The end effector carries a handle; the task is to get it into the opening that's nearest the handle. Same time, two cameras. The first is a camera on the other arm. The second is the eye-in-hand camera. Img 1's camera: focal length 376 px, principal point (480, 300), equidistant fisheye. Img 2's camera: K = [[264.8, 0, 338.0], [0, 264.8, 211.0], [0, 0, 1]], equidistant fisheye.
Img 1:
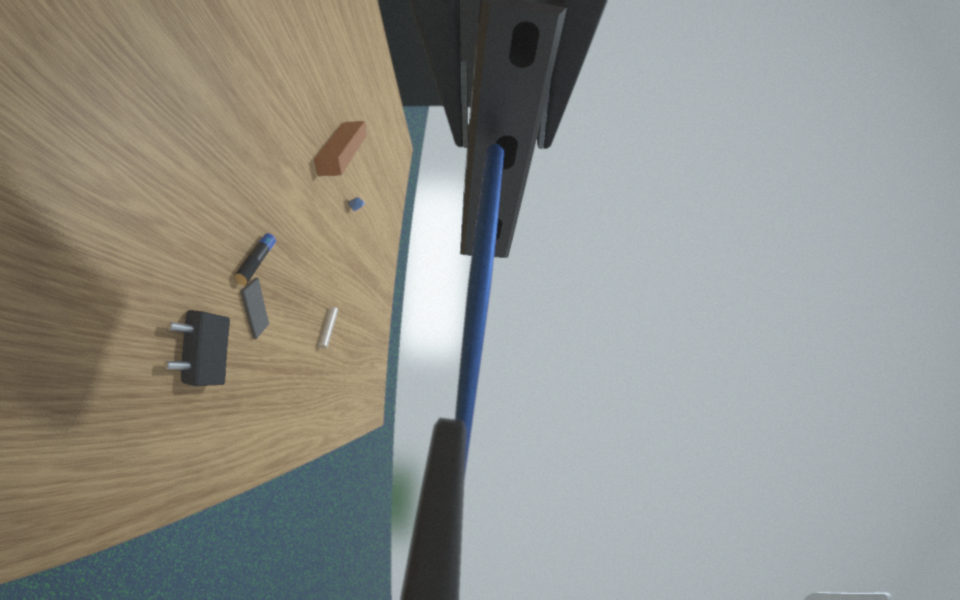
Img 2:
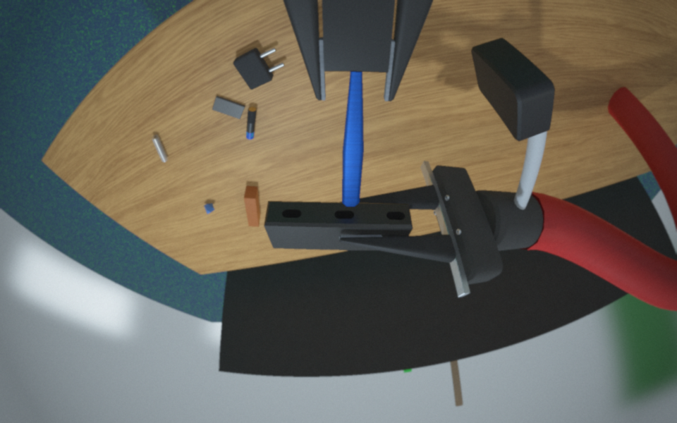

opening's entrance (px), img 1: (505, 153)
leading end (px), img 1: (494, 153)
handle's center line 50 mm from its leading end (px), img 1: (478, 289)
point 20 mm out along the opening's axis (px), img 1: (508, 192)
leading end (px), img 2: (350, 204)
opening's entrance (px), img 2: (344, 214)
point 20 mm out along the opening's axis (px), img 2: (345, 198)
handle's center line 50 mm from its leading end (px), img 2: (353, 151)
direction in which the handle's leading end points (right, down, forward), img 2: [0.00, 0.61, 0.79]
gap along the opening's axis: 6.5 mm
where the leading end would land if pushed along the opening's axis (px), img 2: (349, 209)
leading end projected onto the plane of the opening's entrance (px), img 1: (494, 141)

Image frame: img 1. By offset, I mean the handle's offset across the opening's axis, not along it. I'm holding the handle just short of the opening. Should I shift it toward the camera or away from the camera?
I should shift it away from the camera.

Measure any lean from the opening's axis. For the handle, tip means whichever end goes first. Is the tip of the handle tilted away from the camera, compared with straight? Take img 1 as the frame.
No

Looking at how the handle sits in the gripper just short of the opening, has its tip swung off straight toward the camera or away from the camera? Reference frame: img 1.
Its tip has swung 2° toward the camera.

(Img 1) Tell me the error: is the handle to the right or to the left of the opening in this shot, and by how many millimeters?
To the left, 3.6 millimeters

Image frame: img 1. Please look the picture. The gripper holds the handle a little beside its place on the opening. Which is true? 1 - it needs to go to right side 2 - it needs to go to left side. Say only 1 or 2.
1

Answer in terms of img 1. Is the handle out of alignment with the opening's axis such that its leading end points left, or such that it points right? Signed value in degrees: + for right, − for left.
5

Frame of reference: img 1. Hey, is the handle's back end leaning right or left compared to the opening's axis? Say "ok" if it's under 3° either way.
left

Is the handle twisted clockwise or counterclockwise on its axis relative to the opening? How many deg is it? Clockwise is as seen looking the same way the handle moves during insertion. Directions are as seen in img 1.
0°

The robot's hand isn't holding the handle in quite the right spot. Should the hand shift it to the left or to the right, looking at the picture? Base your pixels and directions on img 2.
It should shift it to the left.

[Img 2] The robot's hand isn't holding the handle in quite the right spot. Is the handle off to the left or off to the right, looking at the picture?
It's off to the right.
